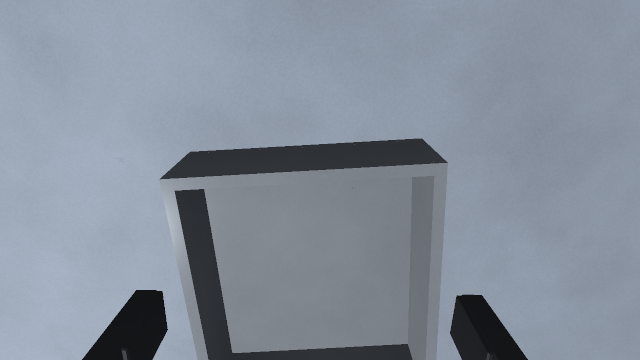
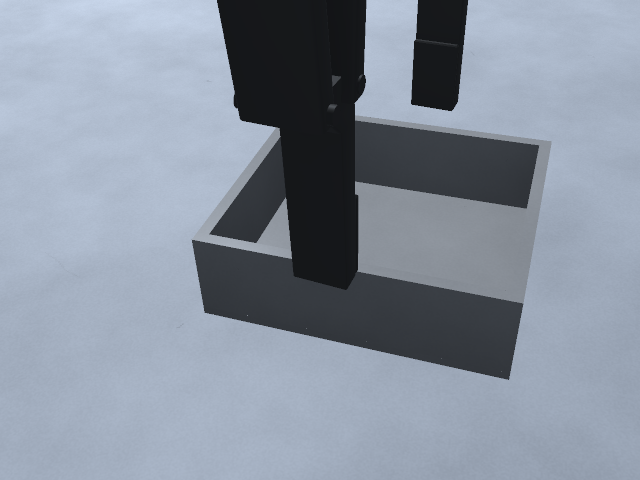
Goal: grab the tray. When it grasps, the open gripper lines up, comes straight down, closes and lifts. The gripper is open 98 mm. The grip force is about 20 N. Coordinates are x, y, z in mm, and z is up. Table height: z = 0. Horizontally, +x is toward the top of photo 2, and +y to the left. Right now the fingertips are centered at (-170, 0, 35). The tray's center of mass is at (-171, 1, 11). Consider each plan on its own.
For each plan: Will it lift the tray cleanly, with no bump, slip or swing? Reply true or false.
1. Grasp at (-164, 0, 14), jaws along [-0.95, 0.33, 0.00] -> false
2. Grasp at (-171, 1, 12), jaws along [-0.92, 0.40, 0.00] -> true
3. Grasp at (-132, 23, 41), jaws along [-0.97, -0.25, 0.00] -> false
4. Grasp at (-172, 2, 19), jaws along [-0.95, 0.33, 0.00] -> true
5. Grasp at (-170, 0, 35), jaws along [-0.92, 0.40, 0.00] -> false
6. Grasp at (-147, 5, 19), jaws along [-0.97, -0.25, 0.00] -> true
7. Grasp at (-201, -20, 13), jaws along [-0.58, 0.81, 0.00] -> false
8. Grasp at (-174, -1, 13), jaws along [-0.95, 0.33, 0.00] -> true
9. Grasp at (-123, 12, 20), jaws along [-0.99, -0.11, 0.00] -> true
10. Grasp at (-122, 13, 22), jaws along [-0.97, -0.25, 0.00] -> true
